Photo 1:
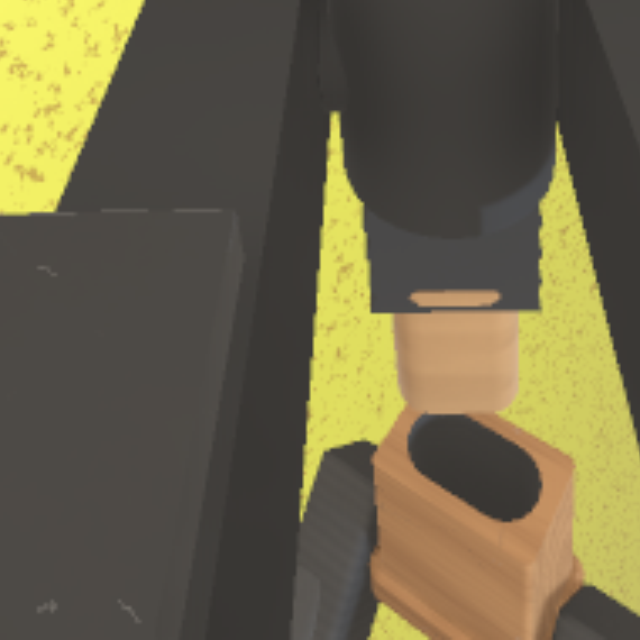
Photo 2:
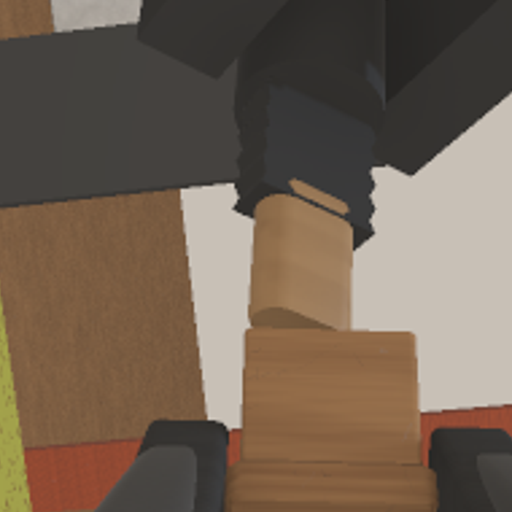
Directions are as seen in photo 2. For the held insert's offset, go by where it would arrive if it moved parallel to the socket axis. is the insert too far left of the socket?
yes
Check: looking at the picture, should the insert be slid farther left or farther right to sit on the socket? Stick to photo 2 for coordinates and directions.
Farther right
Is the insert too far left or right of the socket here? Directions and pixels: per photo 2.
left
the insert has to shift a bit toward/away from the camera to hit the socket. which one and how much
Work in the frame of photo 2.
toward, 2.9 mm
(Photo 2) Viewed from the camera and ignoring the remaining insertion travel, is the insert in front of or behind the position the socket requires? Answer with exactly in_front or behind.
behind
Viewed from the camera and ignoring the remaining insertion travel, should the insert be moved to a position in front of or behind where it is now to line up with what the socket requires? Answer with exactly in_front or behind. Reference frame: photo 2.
in_front
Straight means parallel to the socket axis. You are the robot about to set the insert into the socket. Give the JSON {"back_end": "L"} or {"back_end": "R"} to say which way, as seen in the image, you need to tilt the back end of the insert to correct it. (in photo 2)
{"back_end": "L"}
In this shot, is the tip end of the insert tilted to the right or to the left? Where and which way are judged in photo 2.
It's tilted to the left.
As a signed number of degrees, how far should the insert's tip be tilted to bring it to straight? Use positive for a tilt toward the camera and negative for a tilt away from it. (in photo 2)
+3°
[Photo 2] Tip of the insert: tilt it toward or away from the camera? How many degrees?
Toward, 3°
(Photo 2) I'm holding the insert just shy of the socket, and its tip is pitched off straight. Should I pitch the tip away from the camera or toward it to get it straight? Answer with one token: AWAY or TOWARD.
TOWARD
